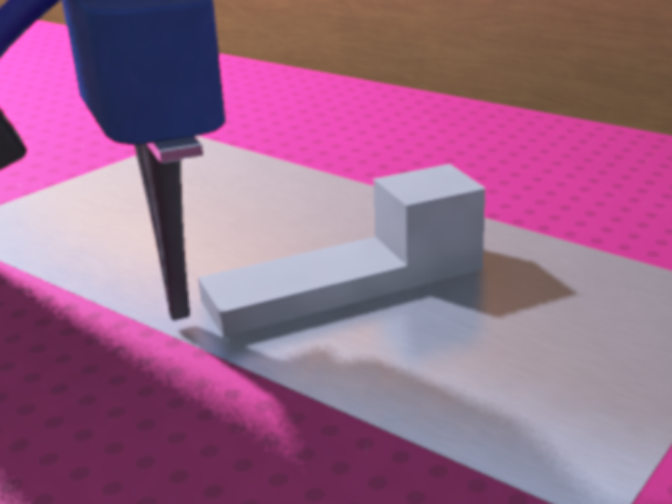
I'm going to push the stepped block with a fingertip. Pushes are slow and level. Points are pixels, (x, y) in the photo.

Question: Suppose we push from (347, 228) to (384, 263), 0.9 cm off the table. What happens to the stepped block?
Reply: It slides along with almost no turn.
